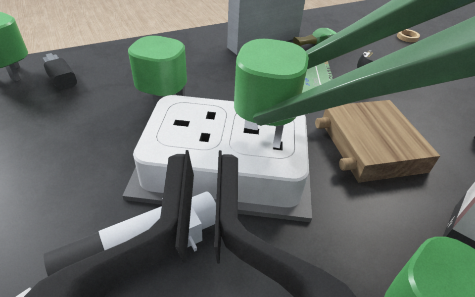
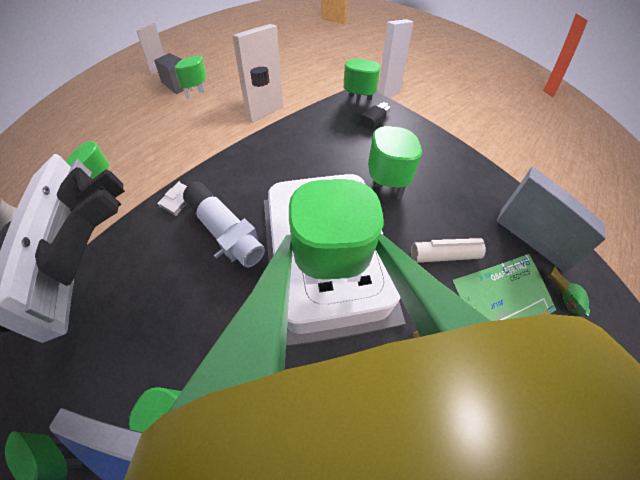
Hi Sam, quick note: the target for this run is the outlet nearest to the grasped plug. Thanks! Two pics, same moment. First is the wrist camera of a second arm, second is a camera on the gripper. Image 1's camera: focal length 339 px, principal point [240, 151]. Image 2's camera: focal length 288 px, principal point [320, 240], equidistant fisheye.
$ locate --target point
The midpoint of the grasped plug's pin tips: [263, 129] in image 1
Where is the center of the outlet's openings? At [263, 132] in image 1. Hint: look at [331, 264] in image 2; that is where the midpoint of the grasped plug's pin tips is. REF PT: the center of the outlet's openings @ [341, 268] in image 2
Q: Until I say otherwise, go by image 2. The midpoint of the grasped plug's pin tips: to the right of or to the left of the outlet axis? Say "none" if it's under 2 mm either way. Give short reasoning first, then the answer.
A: Tip at [331, 264], outlet at [341, 268]
Gap along the axis ≈ 7.2 mm
Pushed straight in, it lands at [330, 270]
Its miss has a component of 11.0 px to the left
Scale that way ≈ 1.76 px/mm
Offset = 11.0 / 1.76 = 6.2 mm
So: left

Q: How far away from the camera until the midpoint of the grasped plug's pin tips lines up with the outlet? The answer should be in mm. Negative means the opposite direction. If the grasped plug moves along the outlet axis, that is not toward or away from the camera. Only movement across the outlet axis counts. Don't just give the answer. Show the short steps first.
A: Image 2: tip at [331, 264], outlet at [341, 268]
Image 1: tip at [263, 129], outlet at [263, 132]
Let g be the gap along the axis, d the offset away from image 2's camera, and s the offset to the right in image 2
s ≈ -6.3 mm
In image 2 it looks 1.4 mm out along the axis: 0.45 g + 0.89 d + 0.04 s = 1.4
In image 1 it looks 1.4 mm out along the axis: 0.77 g + 0.18 d + 0.62 s = 1.4
Solving: g = 7.3 mm, d = -1.8 mm
So: 1.8

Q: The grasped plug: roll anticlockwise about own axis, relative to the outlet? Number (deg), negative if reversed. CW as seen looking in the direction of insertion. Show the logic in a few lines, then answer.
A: Across its tip, its midline runs from [305, 265] to [356, 262]
Matched to the outlet, that would run from [305, 267] to [356, 260]
So it's rolled about 6° clockwise
So: -6
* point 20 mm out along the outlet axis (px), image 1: [266, 106]
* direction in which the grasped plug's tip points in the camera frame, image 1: [-0.05, 0.72, 0.69]
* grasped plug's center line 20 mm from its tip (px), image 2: [332, 245]
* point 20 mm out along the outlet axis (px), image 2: [344, 251]
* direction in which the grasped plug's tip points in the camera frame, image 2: [-0.01, 0.53, 0.85]
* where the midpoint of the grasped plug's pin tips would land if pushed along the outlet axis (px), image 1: [262, 138]
